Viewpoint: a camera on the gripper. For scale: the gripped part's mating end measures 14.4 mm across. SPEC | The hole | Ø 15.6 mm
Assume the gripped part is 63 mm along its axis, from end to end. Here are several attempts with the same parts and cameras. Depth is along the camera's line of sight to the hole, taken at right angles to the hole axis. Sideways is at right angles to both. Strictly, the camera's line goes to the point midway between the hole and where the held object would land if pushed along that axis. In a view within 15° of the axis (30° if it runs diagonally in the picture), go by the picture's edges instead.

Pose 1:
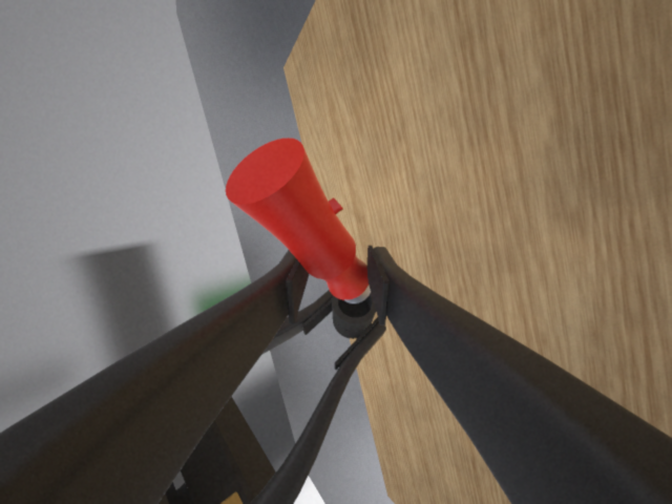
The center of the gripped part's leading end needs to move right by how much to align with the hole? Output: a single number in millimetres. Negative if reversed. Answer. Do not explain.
0.6
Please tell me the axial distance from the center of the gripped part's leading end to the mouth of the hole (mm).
9.6

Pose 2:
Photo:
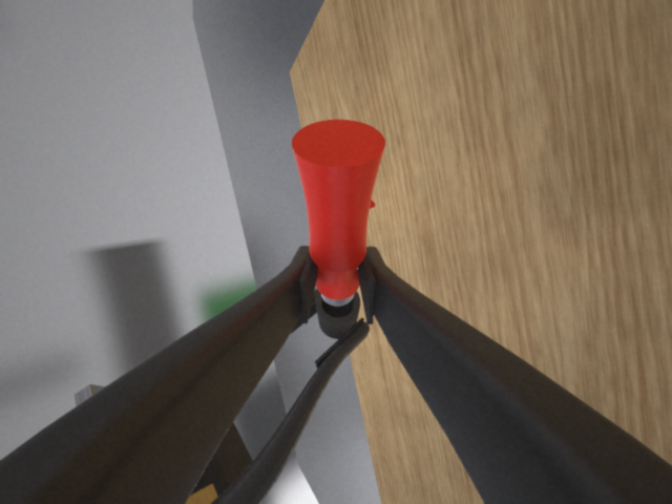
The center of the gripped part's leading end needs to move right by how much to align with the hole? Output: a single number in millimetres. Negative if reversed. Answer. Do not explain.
0.2
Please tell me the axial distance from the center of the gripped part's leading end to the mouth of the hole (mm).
10.5

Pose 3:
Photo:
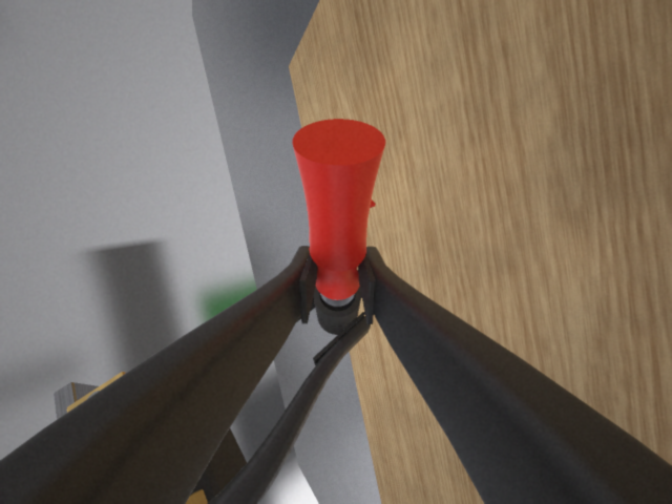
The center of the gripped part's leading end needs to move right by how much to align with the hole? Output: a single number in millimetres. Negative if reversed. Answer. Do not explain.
0.0
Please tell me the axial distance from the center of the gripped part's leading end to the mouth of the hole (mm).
3.0

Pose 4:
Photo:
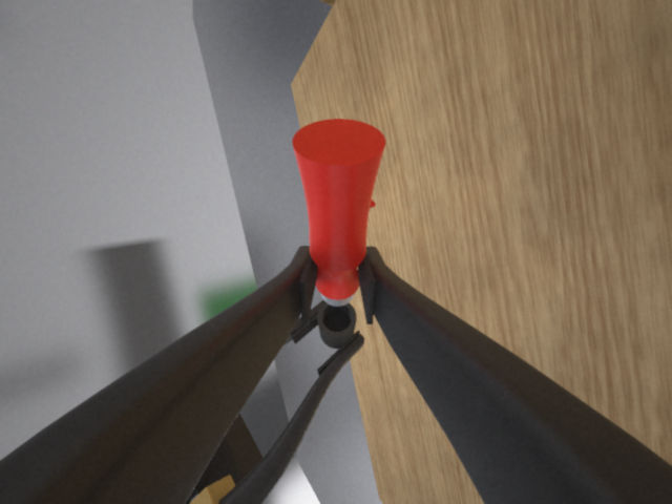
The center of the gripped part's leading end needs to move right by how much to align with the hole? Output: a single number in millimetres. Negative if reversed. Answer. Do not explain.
-0.2
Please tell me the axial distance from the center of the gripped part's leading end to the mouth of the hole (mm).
29.3

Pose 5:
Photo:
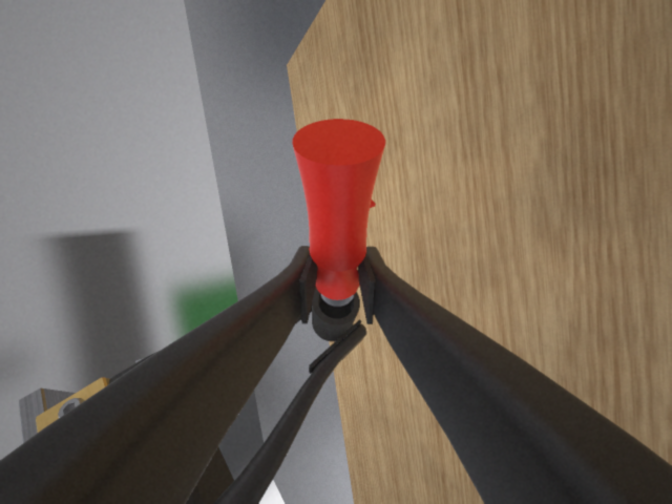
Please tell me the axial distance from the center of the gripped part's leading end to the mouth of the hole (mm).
4.6

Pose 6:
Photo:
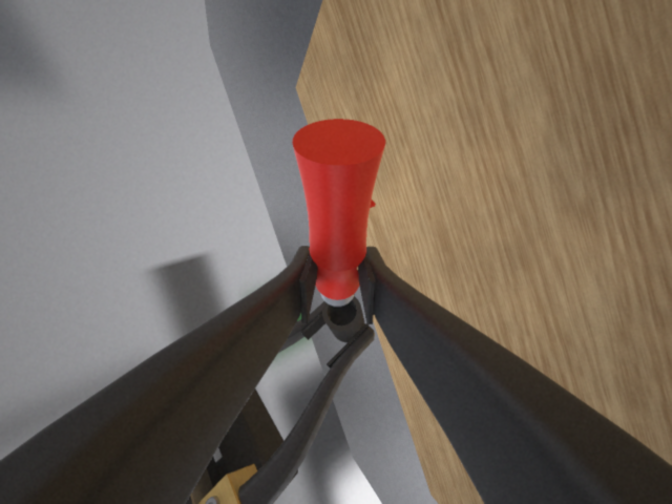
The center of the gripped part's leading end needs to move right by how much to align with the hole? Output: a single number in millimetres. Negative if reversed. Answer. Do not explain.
-1.7
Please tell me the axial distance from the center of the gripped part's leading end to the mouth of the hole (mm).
26.6

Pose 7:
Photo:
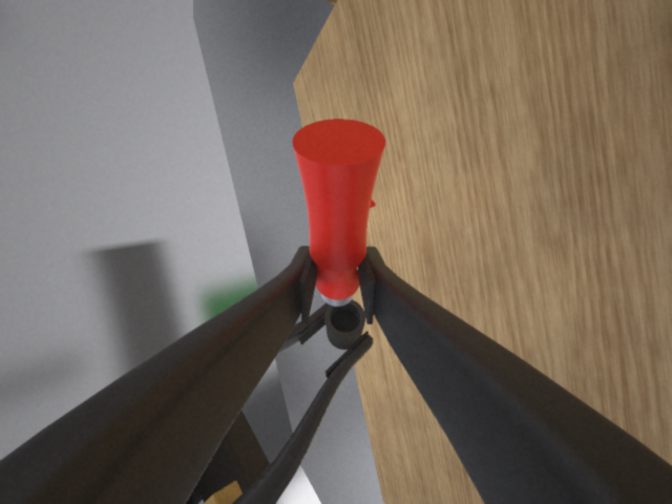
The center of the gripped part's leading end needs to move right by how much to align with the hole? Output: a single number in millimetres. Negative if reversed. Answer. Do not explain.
4.0
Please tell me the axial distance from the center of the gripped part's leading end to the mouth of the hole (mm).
26.0

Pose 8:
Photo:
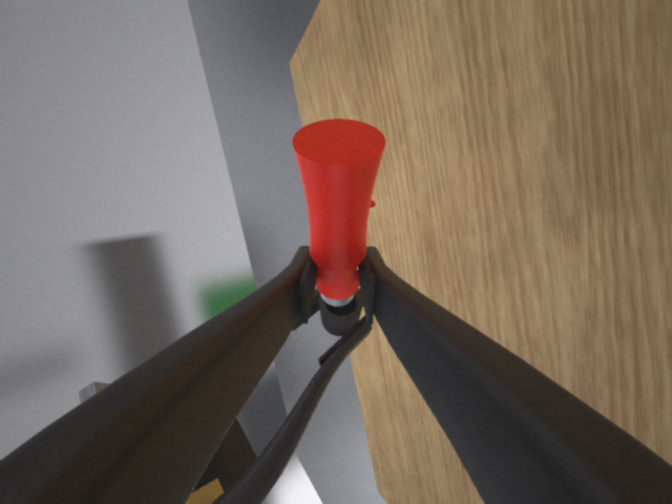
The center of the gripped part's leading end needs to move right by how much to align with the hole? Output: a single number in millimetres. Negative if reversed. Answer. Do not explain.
1.8
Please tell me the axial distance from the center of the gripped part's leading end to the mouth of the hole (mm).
10.2
